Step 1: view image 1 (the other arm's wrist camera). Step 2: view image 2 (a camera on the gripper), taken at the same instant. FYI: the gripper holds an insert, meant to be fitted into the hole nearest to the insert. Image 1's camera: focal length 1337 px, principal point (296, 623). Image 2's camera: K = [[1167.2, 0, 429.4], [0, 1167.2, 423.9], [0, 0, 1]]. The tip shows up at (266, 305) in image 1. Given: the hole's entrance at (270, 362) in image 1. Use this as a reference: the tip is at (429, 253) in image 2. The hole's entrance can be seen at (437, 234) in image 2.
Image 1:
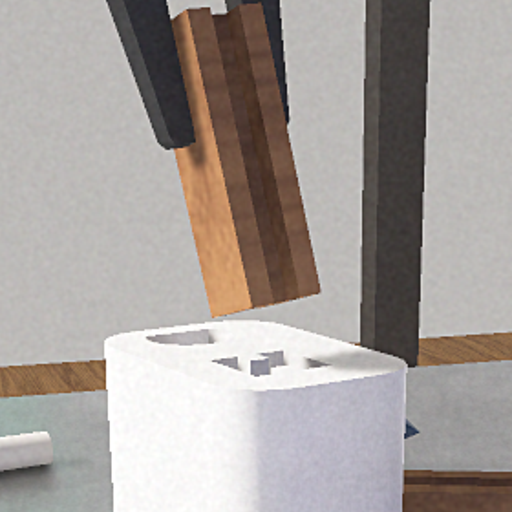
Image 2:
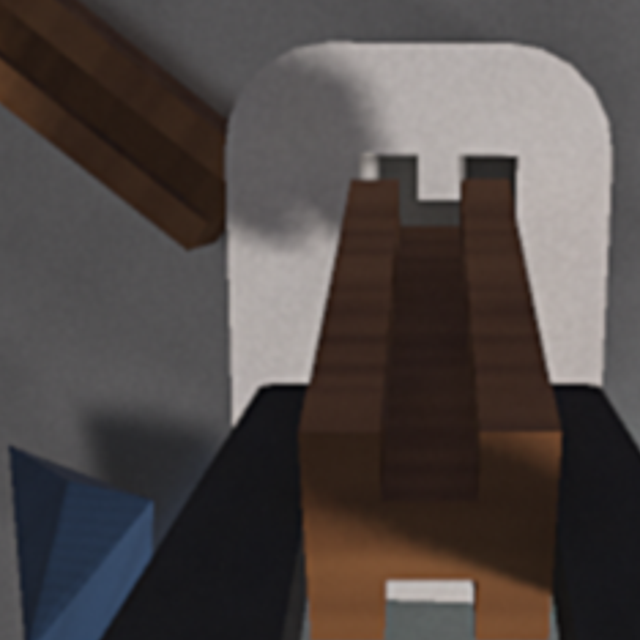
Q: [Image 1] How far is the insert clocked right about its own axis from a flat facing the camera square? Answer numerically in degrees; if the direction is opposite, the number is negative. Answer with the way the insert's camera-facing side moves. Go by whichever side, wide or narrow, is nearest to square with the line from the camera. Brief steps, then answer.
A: Across its tip, its midline runs from (231, 312) to (299, 298)
Square to the camera, that would run from (226, 314) to (306, 296)
So it's rolled about 31° right
=> +31
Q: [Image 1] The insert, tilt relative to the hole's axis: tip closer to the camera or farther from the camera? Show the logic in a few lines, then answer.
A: If it were straight, the insert would be seen about 80° from end-on
It's seen about 91° from end-on
Its tail end leans 91 - 80 = 11° farther from the camera, so its tip points closer to the camera
=> Closer
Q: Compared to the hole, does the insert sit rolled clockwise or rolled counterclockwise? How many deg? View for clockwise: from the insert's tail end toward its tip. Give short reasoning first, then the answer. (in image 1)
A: Across its tip, its midline runs from (231, 312) to (299, 298)
Matched to the hole, that would run from (231, 312) to (299, 298)
So it's rolled about 0°
=> 0°
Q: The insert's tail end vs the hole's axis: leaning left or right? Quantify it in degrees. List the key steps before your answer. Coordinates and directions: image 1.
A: Tip at (266, 305)
50 mm back along its center line: (206, 31)
If it were straight, that would be at (262, 18)
The difference has a component of 57.5 px left
At about 5.57 px/mm, that's 57.5 / 5.57 = 10.3 mm
Its tail end leans asin(10.3 / 50) = 12° that way, so its tip points right
=> Left, 12°
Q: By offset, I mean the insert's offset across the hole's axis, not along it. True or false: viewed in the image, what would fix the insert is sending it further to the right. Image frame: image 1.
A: True
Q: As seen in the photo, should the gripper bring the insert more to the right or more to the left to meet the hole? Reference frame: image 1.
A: It should bring it more to the right.
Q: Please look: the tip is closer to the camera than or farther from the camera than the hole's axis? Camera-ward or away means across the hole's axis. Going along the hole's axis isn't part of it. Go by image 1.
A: Farther
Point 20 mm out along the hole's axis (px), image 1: (269, 256)
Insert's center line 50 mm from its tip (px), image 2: (429, 523)
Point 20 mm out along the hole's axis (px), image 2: (422, 248)
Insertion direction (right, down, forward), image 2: [0.08, -0.22, 0.97]
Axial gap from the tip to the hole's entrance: 10.8 mm
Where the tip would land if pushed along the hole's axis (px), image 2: (437, 246)
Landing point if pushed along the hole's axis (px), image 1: (266, 361)
